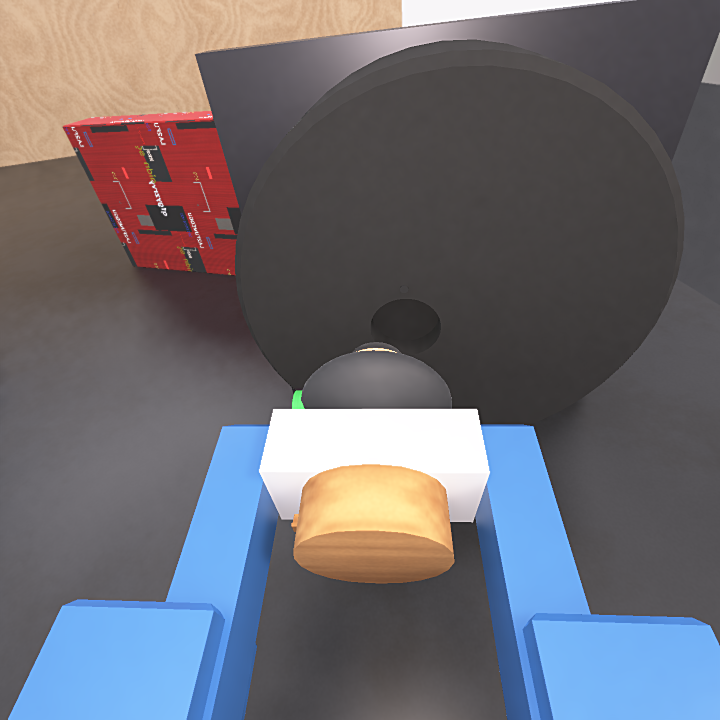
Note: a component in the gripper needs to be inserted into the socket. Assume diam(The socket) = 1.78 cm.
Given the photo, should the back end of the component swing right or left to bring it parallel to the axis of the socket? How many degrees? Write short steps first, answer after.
Tip at [376, 361]
30 mm back along its center line: [374, 480]
If it were straight, that would be at [366, 472]
The difference has a component of 7.8 px right
At about 5.55 px/mm, that's 7.8 / 5.55 = 1.4 mm
Its back end leans asin(1.4 / 30) = 3° that way, so its tip points left
Answer: Left, 3 degrees
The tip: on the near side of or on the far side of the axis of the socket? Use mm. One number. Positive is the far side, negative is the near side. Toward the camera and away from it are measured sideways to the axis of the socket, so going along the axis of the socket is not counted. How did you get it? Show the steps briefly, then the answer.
Tip at [376, 361], socket at [405, 328]
Gap along the axis ≈ 12.2 mm
Pushed straight in, it lands at [379, 330]
Its miss has a component of 2.5 px to the far side
Scale that way ≈ 3.16 px/mm
Offset = 2.5 / 3.16 = 0.8 mm
Answer: 0.8
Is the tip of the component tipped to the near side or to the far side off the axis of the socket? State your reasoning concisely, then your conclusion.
Tip at [376, 361]
30 mm back along its center line: [374, 480]
If it were straight, that would be at [366, 472]
The difference has a component of 8.1 px to the far side
At about 3.14 px/mm, that's 8.1 / 3.14 = 2.6 mm
Its back end leans asin(2.6 / 30) = 5° that way, so its tip points to the near side
Answer: Near side
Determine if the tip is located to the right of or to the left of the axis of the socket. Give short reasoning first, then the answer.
Tip at [376, 361], socket at [405, 328]
Gap along the axis ≈ 12.2 mm
Pushed straight in, it lands at [379, 330]
Its miss has a component of 26.2 px left
Scale that way ≈ 3.94 px/mm
Offset = 26.2 / 3.94 = 6.6 mm
Answer: Left
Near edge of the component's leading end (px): [376, 342]
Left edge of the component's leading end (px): [349, 361]
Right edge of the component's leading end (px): [403, 361]
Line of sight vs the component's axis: 46 degrees
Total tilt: 6 degrees
